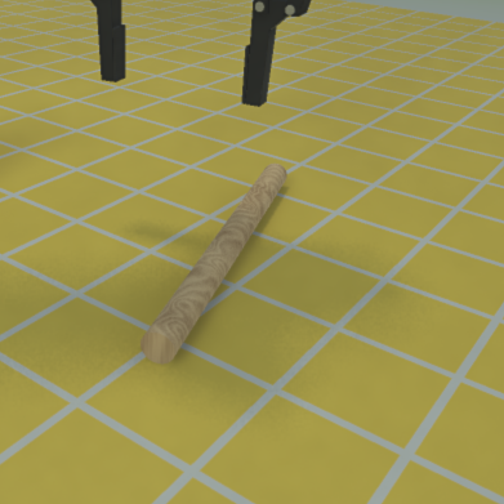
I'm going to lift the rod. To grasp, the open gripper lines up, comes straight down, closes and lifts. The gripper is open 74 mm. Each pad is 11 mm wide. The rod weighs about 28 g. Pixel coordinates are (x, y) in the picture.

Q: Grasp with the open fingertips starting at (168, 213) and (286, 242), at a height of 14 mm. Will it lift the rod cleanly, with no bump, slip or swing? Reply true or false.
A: false
